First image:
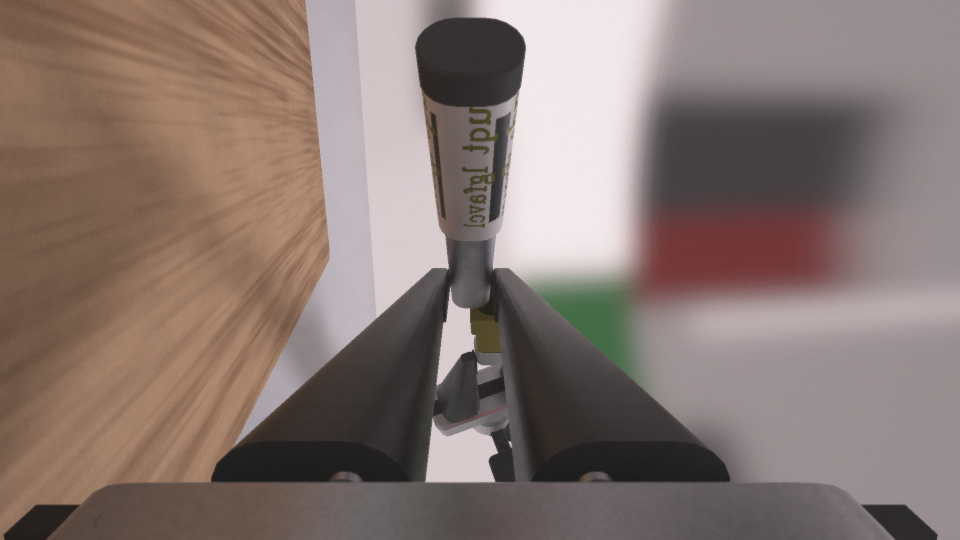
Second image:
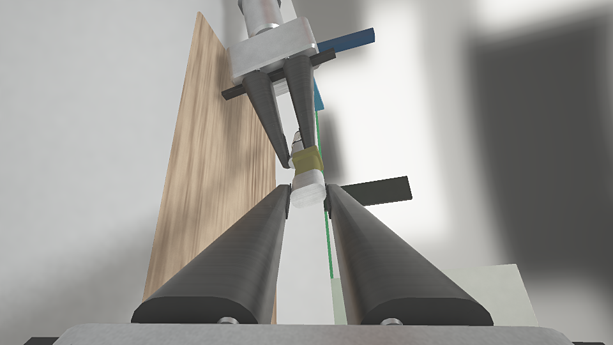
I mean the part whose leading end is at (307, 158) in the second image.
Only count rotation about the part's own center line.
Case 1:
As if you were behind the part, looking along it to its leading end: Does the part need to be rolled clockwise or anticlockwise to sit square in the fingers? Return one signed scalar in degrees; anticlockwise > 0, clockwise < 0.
-20
